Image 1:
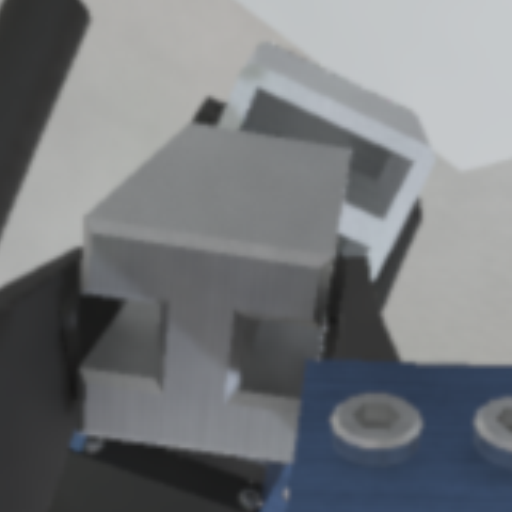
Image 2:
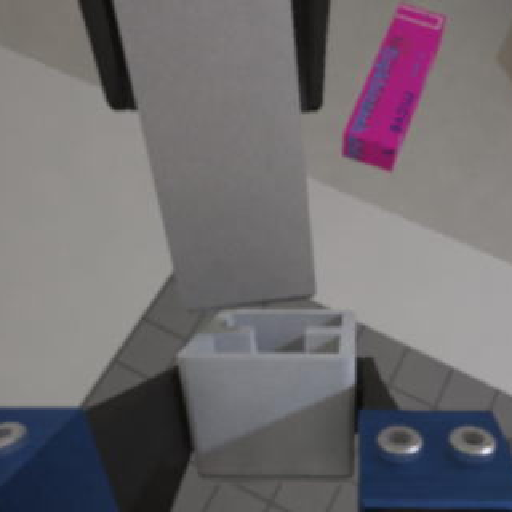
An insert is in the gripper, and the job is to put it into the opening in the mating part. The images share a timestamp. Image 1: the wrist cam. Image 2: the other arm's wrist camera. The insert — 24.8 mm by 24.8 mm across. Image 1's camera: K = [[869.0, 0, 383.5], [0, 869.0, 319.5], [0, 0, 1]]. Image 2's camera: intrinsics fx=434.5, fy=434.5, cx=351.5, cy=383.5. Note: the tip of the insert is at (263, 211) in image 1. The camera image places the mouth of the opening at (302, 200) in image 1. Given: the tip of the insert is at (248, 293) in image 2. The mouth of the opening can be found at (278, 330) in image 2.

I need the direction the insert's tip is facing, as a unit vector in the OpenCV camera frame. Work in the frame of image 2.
[0.05, 0.90, 0.43]
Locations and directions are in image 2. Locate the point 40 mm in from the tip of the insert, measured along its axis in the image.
(212, 65)
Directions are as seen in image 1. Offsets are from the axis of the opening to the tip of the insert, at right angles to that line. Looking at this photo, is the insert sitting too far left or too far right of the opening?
It's sitting too far left.
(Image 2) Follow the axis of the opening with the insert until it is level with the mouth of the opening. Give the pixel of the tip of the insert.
(252, 332)
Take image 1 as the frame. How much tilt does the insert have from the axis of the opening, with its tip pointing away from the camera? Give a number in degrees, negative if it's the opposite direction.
1
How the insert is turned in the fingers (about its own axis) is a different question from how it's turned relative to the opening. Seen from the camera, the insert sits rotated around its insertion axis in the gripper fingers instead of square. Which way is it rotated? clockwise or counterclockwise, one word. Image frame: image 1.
clockwise
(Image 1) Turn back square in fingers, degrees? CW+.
-7°
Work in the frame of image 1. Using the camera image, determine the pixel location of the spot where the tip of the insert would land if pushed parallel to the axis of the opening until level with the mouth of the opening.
(267, 196)
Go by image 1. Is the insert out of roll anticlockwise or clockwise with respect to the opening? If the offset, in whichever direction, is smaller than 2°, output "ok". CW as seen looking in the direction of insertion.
anticlockwise
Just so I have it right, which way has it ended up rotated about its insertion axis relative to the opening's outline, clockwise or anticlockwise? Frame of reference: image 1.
Anticlockwise
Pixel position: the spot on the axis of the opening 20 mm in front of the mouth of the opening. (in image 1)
(297, 239)
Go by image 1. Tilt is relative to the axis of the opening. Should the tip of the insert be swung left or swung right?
It should be swung left.
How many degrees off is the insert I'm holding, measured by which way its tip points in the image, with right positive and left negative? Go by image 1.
3°
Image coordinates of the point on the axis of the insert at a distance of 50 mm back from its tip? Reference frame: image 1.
(201, 343)
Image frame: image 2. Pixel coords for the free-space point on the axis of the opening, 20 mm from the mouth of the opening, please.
(272, 237)
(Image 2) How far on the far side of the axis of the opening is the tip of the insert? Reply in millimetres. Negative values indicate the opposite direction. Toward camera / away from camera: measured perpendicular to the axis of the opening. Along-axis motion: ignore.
-0.6
